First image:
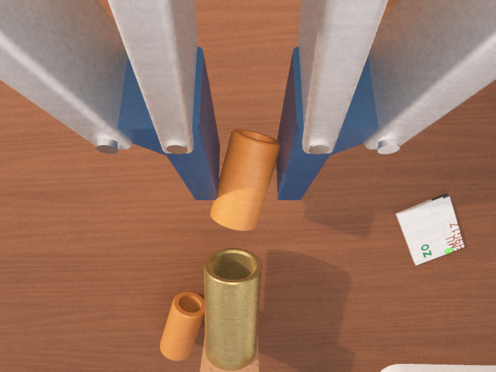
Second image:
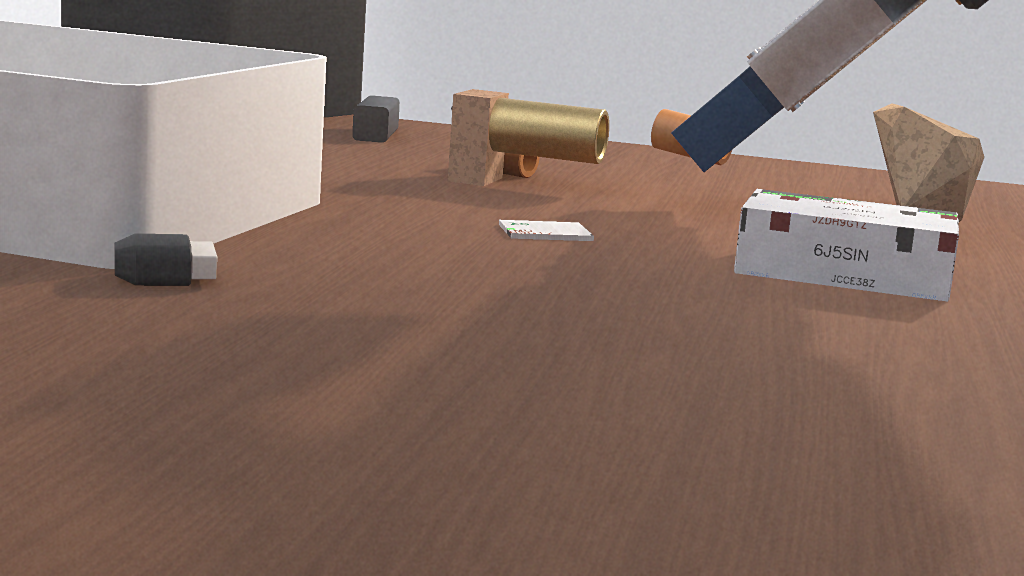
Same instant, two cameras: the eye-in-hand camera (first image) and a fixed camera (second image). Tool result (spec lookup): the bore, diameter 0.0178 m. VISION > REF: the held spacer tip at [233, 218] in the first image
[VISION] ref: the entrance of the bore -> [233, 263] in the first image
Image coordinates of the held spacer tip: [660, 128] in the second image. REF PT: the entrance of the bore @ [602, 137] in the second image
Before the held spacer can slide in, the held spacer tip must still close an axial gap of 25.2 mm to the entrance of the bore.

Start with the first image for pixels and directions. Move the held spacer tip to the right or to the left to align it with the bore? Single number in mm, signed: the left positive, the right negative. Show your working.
Tip at [233, 218], bore at [233, 263]
Gap along the axis ≈ 25.2 mm
Pushed straight in, it lands at [232, 274]
Its miss has a component of 0.7 px to the left
Scale that way ≈ 2.48 px/mm
Offset = 0.7 / 2.48 = 0.3 mm
Answer: -0.3
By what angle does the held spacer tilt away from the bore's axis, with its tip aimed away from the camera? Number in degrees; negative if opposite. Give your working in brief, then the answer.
If it were straight, the held spacer would be seen about 60° from end-on
It's seen about 66° from end-on
Its back end leans 66 - 60 = 6° further from the camera, so its tip points nearer to the camera
Answer: -6
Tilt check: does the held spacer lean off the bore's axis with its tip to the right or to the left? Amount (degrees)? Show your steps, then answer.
Tip at [233, 218]
30 mm back along its center line: [256, 140]
If it were straight, that would be at [235, 139]
The difference has a component of 20.7 px to the right
At about 3.0 px/mm, that's 20.7 / 3.0 = 6.9 mm
Its back end leans asin(6.9 / 30) = 13° that way, so its tip points to the left
Answer: Left, 13°
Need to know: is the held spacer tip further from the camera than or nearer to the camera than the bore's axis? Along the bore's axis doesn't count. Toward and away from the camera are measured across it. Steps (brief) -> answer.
The first image: tip at [233, 218], bore at [233, 263]
The second image: tip at [660, 128], bore at [602, 137]
Let g be the gap along the axis, d the offset away from the first image's camera, and s the offset to the right in the first image
s ≈ -0.3 mm
In the first image it looks 16.1 mm out along the axis: 0.8 g + 0.6 d = 16.1
In the second image it looks -6.5 mm across the axis (down is positive): 0.99 d + 0.16 s = -6.5
Solving: g = 25.0 mm, d = -6.5 mm
Answer: Nearer
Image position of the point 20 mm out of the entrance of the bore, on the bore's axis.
[234, 221]
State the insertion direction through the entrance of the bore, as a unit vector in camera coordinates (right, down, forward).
[-0.04, 0.91, 0.41]
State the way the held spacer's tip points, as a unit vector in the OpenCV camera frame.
[-0.27, 0.91, 0.31]
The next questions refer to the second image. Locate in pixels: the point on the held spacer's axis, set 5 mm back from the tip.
[670, 131]
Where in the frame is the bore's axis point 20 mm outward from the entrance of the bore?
[647, 142]
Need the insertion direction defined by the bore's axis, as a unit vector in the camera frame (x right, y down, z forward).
[-0.95, -0.14, 0.28]
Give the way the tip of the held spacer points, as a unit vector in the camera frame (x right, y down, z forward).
[-0.84, -0.28, 0.46]
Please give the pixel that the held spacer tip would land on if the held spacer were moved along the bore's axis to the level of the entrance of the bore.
[603, 122]
